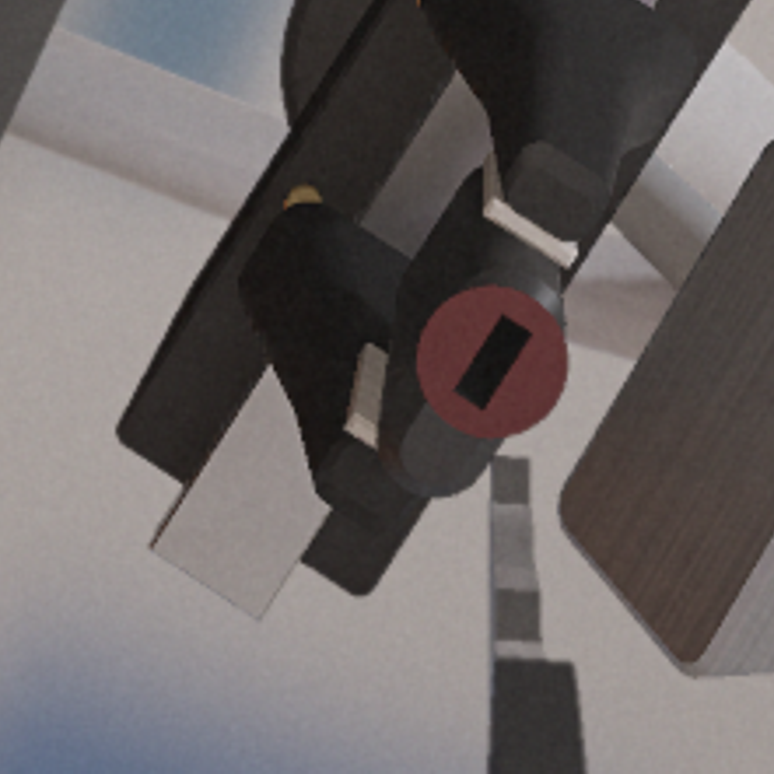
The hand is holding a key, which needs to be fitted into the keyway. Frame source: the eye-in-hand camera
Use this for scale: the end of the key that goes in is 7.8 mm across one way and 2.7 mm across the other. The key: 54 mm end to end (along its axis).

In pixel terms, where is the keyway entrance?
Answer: [492, 362]
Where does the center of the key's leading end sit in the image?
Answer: [508, 478]
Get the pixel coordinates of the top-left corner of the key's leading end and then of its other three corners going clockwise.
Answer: [491, 461], [528, 464], [526, 495], [489, 493]
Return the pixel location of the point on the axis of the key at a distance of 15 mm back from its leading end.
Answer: [513, 602]
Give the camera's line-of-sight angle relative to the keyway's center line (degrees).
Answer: 24 degrees
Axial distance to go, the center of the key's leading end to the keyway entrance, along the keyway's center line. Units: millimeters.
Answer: 23.4 mm
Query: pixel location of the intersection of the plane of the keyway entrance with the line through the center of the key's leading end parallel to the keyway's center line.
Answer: [503, 343]
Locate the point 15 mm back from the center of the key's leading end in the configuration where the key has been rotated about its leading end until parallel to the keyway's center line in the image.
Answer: [513, 602]
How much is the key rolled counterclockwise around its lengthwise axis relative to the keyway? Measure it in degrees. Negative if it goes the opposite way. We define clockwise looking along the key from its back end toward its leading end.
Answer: 29
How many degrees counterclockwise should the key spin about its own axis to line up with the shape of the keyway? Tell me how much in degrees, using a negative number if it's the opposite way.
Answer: -29
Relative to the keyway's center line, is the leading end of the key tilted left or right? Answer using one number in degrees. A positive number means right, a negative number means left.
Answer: 0
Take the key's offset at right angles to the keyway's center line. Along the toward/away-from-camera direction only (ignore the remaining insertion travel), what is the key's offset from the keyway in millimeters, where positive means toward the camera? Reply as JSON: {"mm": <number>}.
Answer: {"mm": 1.7}
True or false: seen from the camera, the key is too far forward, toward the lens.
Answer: True
